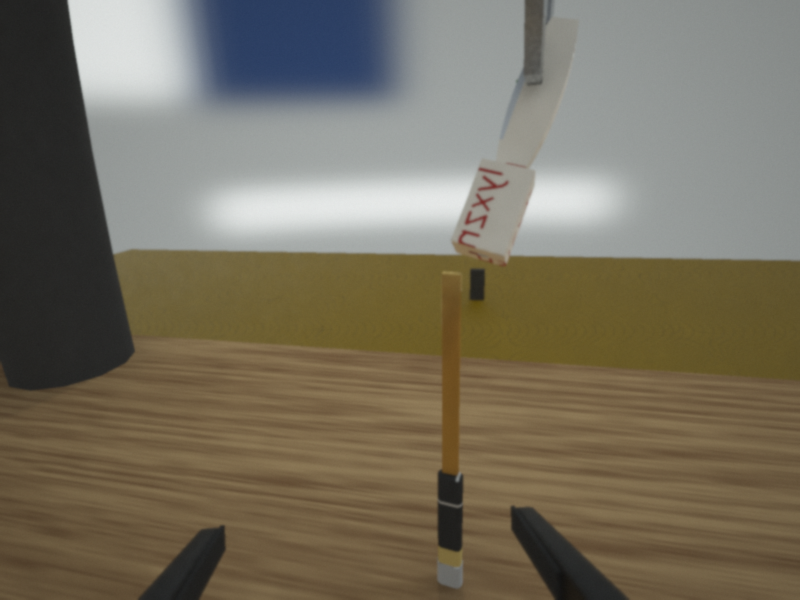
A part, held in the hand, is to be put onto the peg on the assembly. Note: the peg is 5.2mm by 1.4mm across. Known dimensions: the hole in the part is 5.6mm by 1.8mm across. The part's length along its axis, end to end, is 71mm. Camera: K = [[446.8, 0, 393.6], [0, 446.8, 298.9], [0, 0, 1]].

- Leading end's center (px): (478, 254)
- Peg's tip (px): (451, 272)
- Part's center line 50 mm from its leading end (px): (540, 87)
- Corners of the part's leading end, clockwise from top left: (449, 240), (504, 256), (505, 267), (455, 252)
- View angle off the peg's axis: 75°
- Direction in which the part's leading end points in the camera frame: [-0.36, 0.93, -0.09]
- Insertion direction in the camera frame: [0.04, 0.95, 0.32]
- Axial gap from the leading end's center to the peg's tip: 4 mm
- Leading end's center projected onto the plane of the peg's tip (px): (477, 269)
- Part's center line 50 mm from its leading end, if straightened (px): (483, 41)
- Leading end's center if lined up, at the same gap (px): (451, 257)

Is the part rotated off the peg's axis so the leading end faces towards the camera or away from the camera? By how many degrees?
Towards, 28°

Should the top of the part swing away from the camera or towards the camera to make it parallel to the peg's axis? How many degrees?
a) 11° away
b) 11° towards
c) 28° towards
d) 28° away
c

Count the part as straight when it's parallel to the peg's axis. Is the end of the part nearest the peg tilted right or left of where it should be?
left

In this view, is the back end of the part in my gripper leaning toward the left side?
No

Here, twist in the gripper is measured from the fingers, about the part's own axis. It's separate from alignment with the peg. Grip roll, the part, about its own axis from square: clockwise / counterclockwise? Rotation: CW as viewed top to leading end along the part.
Clockwise

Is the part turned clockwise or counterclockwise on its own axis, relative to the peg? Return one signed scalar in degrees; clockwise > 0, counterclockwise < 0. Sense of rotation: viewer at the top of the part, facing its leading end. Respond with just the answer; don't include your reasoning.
0

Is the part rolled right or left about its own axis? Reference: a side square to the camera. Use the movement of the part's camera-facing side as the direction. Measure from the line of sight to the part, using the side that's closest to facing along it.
Left

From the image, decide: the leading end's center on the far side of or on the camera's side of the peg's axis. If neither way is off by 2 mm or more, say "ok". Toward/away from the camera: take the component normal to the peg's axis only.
Far side
